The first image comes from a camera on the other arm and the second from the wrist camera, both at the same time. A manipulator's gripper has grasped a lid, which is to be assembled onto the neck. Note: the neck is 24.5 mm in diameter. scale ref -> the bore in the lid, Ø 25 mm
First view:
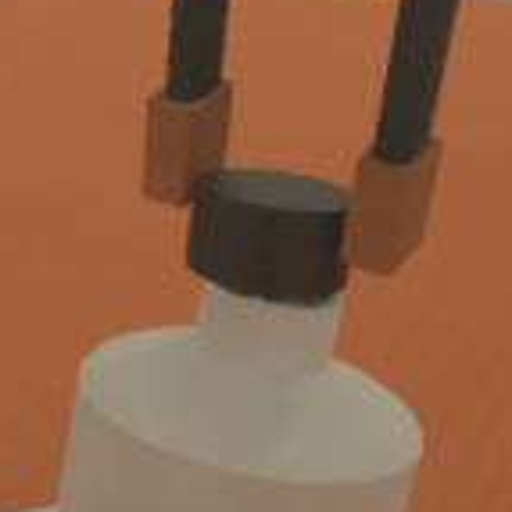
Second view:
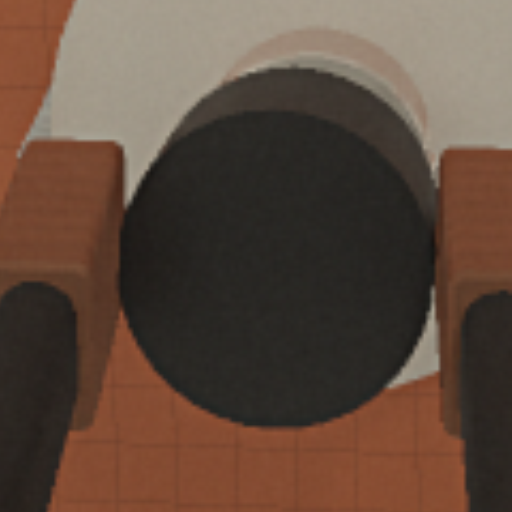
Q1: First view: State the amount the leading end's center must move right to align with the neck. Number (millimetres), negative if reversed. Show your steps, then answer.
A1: Leading end at (264, 271), neck at (275, 283)
Gap along the axis ≈ 2.3 mm
Pushed straight on, it lands at (262, 283)
Its miss has a component of 12.9 px left
Scale that way ≈ 5.75 px/mm
Offset = 12.9 / 5.75 = 2.2 mm
Answer: +2.2
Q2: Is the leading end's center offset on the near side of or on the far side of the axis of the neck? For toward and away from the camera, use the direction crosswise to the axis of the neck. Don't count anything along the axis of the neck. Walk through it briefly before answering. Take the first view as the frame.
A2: The first view: leading end at (264, 271), neck at (275, 283)
The second view: leading end at (294, 210), neck at (310, 175)
Let g be the gap along the axis, d the offset away from the first view's camera, and s the offset to the right in the first view
s ≈ -2.2 mm
In the first view it looks 1.6 mm out along the axis: 0.96 g + 0.28 d = 1.6
In the second view it looks 3.5 mm out along the axis: 0.29 g - 0.82 d - 0.5 s = 3.5
Solving: g = 2.3 mm, d = -2.1 mm
Answer: near side
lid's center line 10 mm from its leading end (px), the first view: (273, 216)
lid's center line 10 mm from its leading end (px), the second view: (281, 248)
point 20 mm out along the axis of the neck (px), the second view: (295, 244)
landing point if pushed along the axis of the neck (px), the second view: (295, 203)
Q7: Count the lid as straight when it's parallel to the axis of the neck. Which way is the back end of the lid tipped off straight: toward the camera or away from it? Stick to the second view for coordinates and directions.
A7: The back end is tipped away from the camera.
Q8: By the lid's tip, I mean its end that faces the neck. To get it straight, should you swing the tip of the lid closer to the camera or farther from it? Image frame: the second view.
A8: farther
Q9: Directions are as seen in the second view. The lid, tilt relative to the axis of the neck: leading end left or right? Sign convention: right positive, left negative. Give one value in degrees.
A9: +2
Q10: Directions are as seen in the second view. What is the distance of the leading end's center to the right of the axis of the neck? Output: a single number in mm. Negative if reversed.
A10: -0.8
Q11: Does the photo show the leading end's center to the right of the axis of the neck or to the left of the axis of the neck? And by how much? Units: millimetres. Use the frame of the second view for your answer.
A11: left, 0.8 mm
